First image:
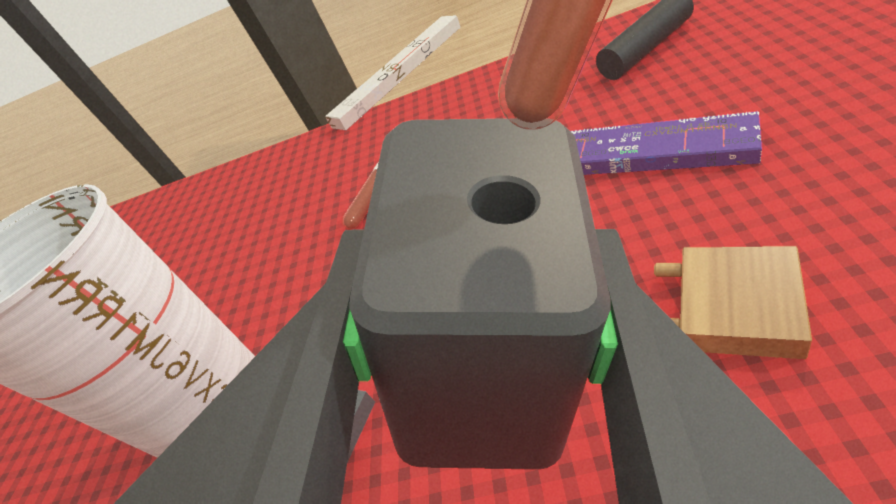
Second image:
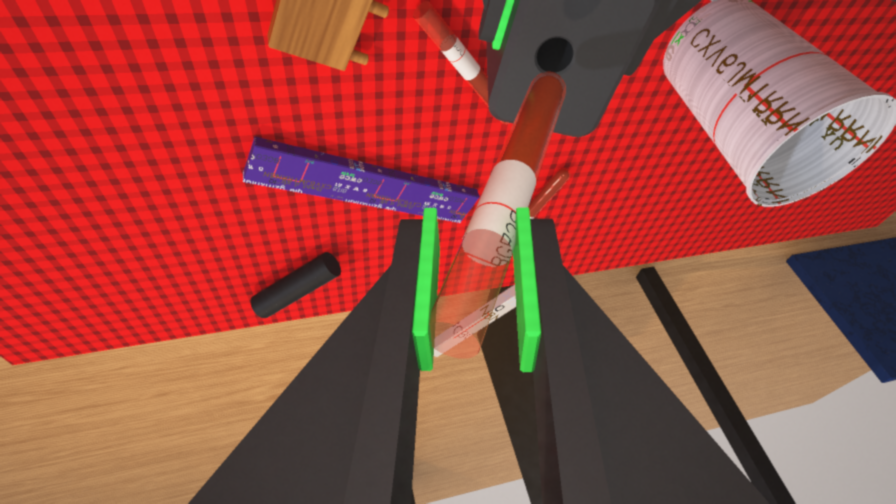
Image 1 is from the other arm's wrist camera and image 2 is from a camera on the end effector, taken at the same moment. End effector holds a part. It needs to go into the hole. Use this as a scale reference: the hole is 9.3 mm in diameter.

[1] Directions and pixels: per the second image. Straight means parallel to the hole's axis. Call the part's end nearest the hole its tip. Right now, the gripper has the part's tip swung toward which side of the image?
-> Right

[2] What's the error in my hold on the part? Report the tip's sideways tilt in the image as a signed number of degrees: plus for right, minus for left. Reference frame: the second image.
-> 15°

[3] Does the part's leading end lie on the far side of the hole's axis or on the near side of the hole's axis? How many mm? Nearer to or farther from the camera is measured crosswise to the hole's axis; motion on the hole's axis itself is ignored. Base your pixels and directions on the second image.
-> 0 mm
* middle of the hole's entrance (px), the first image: [503, 198]
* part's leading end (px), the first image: [521, 123]
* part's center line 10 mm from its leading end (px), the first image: [550, 47]
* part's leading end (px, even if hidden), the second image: [550, 82]
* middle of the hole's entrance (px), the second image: [555, 56]
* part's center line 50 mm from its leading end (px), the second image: [498, 216]
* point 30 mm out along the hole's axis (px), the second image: [569, 121]
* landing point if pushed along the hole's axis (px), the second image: [546, 59]
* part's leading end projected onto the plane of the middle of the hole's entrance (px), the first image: [516, 192]

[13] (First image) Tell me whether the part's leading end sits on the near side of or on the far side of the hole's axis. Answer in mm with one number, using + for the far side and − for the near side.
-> 1

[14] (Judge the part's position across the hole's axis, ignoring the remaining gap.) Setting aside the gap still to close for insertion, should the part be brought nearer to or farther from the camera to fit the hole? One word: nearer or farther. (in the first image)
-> nearer

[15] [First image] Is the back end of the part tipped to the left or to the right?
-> right

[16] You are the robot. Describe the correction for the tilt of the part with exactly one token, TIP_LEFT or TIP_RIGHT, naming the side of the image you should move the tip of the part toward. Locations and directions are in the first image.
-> TIP_RIGHT
